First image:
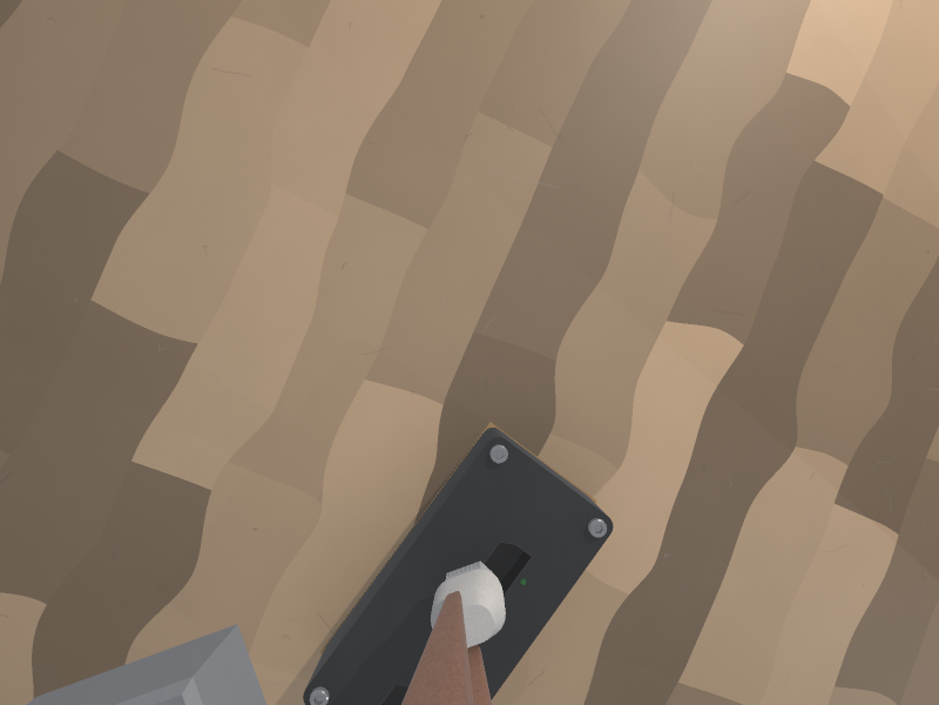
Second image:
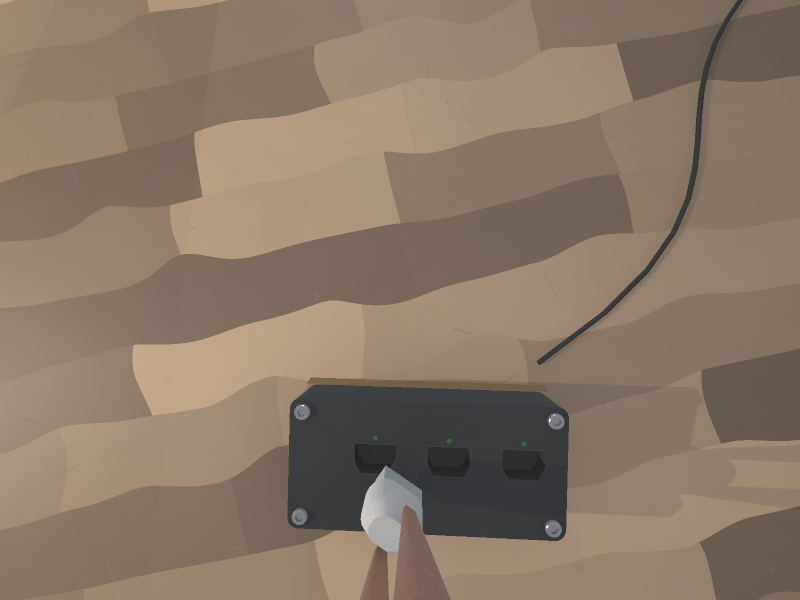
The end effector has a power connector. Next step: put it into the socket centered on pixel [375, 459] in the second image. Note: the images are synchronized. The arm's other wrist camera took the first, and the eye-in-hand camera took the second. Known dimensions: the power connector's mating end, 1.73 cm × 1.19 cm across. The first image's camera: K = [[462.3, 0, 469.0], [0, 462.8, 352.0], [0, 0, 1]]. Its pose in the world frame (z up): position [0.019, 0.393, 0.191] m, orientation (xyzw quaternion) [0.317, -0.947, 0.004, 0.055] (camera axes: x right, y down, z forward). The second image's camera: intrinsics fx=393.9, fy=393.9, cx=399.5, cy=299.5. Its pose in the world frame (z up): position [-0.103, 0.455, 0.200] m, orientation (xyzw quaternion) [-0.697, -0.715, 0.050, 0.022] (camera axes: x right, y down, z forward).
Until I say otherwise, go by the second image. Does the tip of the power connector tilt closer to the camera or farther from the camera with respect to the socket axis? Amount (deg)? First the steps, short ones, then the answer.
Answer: Tip at (395, 489)
20 mm back along its center line: (392, 520)
If it were straight, that would be at (392, 517)
The difference has a component of 3.2 px farther from the camera
At about 2.87 px/mm, that's 3.2 / 2.87 = 1.1 mm
Its back end leans asin(1.1 / 20) = 3° that way, so its tip points closer to the camera
Final answer: 3° closer

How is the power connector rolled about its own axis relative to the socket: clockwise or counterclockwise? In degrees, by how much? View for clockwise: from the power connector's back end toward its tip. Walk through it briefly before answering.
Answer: Across its tip, its midline runs from (377, 476) to (413, 501)
Matched to the socket, that would run from (373, 488) to (417, 490)
So it's rolled about 33° clockwise
Final answer: 33° clockwise

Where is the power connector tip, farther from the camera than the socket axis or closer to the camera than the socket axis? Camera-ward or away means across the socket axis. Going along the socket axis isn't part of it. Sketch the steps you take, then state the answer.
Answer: The second image: tip at (395, 489), socket at (375, 459)
The first image: tip at (469, 583), socket at (503, 566)
Let g be the gap along the axis, d the offset away from the second image's camera, and s the offset to the right in the second image
s ≈ 10.3 mm
In the second image it looks 8.8 mm out along the axis: 0.39 g + 0.92 d - 0.07 s = 8.8
In the first image it looks 2.7 mm out along the axis: 0.4 g - 0.78 d + 0.48 s = 2.7
Solving: g = 8.0 mm, d = 7.0 mm
Final answer: Farther

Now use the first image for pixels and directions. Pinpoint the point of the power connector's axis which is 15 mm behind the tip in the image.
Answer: (468, 604)

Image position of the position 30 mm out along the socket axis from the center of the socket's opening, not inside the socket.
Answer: (513, 610)

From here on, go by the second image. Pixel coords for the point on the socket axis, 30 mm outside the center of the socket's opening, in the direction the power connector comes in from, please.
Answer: (366, 494)

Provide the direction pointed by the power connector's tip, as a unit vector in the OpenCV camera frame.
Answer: [0.05, -0.06, 1.00]

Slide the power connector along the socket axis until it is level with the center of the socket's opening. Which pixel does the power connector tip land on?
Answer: (396, 480)

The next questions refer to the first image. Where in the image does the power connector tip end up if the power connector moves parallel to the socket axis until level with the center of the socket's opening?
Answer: (469, 573)
